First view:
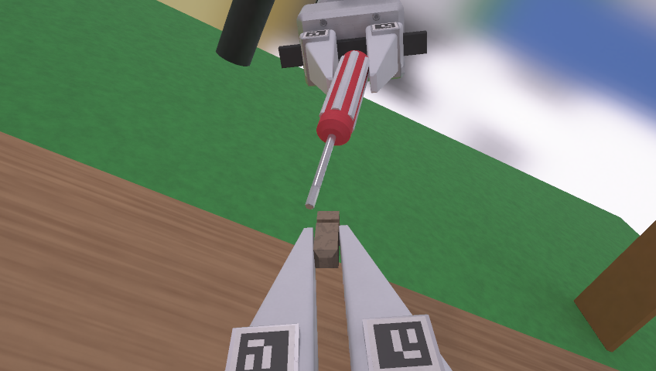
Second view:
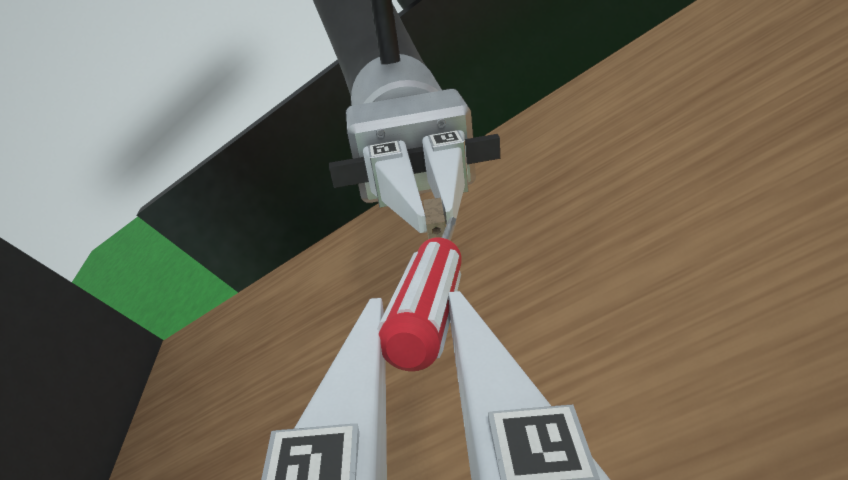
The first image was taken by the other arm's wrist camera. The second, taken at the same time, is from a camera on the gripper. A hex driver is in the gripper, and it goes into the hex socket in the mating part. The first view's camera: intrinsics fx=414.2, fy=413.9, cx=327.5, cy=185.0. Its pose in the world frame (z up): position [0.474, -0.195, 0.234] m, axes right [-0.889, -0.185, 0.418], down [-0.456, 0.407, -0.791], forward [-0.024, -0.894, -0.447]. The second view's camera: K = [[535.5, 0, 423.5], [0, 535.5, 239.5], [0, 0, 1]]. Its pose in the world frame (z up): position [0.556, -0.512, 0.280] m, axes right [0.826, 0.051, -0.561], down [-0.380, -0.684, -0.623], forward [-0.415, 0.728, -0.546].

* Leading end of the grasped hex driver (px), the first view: x=309, y=207
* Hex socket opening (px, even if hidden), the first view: x=329, y=219
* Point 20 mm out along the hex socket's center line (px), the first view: x=331, y=190
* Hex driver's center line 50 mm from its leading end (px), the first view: x=335, y=125
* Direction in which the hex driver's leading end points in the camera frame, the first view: [-0.22, 0.73, -0.64]
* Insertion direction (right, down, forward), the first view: [-0.05, 0.56, -0.83]
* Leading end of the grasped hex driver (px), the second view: x=452, y=220
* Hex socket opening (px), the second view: x=436, y=231
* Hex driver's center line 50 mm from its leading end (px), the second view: x=437, y=264
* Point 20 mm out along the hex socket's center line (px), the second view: x=440, y=256
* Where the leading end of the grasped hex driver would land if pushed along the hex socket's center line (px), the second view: x=452, y=218
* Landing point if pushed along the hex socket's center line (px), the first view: x=309, y=209
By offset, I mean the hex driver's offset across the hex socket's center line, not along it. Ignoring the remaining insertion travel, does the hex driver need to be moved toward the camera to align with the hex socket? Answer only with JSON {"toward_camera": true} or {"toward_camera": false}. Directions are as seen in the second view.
{"toward_camera": false}
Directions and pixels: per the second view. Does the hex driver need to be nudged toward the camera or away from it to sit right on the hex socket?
Away from it
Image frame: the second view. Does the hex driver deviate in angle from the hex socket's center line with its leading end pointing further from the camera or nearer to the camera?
Further
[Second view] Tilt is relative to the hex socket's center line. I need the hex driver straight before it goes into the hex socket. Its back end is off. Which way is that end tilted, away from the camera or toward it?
Toward the camera.
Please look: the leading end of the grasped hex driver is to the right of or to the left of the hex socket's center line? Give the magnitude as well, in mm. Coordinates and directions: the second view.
Right, 7.7 mm
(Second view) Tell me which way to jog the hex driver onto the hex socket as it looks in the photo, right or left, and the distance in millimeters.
Left, 7.7 millimeters
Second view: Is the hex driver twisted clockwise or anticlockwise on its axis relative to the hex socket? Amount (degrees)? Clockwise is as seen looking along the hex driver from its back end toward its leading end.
Can't tell exactly from this view: somewhere between 20 degrees clockwise and 12 degrees anticlockwise. A closer look or another angle would help.
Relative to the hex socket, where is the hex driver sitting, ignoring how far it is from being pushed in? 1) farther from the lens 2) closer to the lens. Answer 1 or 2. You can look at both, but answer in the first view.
2
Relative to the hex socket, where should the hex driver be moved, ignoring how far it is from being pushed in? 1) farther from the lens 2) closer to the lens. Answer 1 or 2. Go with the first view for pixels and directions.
1
